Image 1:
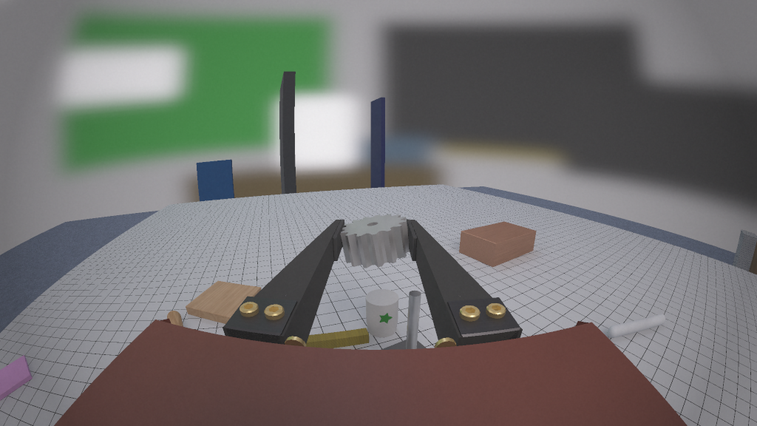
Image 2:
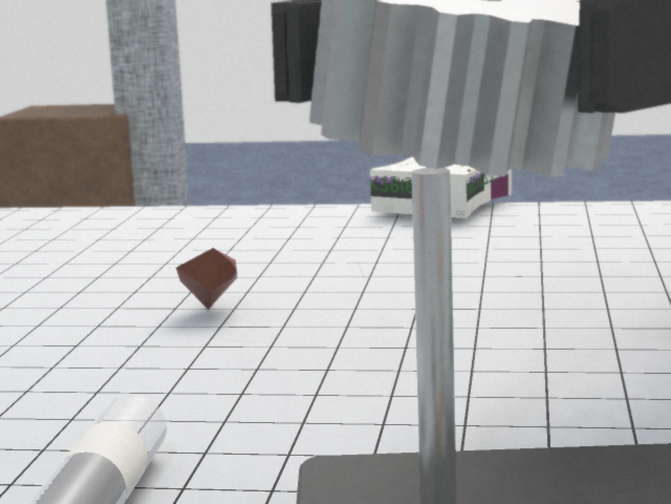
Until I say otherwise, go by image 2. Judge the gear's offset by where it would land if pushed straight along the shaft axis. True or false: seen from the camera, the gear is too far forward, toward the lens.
True
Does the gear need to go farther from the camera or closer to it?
Farther from the camera, by 36.0 mm.
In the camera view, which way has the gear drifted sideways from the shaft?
To the right
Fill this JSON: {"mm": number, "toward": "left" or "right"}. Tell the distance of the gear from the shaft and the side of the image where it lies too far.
{"mm": 4.1, "toward": "right"}
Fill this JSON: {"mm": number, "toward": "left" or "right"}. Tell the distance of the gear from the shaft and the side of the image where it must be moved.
{"mm": 4.1, "toward": "left"}
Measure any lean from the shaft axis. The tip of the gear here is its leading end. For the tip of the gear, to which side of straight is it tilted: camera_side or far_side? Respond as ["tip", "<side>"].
["tip", "far_side"]
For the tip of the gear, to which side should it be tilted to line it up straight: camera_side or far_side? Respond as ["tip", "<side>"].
["tip", "camera_side"]
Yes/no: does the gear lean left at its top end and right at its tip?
no
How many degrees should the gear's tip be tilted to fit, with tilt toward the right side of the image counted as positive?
8.9°
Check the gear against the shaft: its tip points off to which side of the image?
Left
